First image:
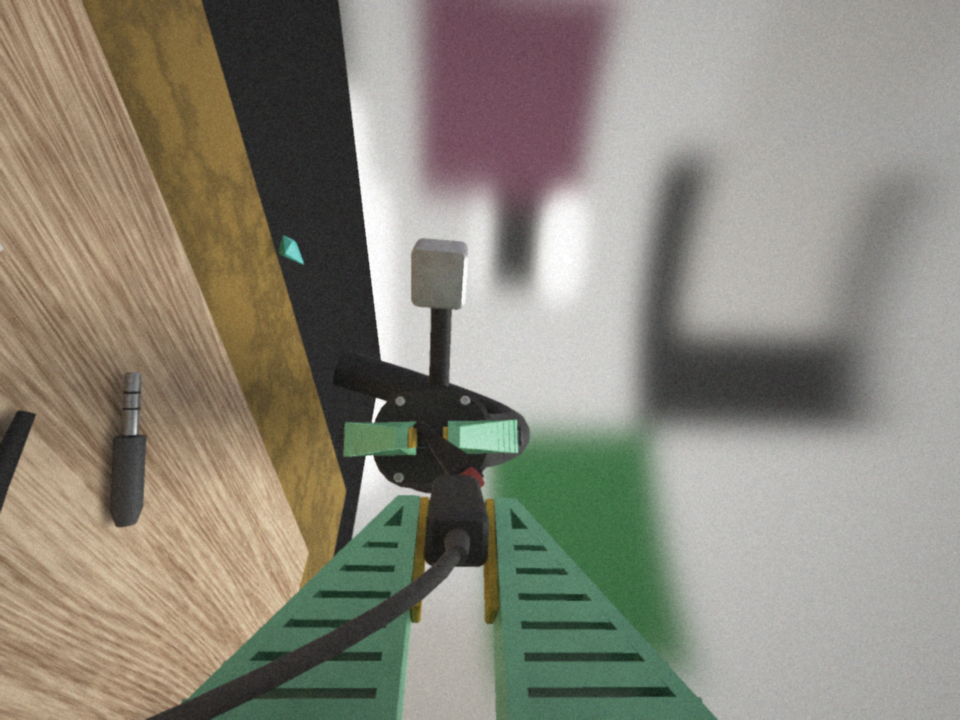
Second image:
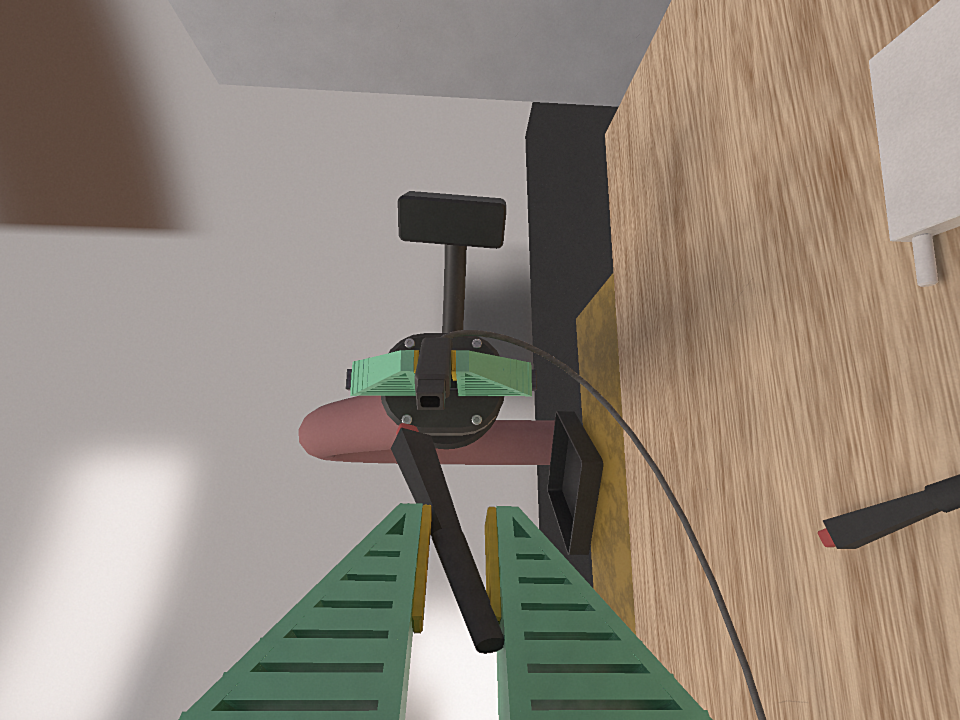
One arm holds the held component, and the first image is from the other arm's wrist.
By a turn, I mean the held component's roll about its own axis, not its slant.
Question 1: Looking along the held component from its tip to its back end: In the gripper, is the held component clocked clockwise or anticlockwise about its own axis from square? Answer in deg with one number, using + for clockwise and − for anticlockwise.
-25

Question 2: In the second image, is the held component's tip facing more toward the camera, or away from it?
Away

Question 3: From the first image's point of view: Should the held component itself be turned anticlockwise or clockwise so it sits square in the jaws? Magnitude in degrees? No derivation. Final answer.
25° clockwise

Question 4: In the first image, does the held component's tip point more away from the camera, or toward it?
Toward

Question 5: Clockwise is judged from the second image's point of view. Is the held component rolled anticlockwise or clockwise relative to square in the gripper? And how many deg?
25° clockwise
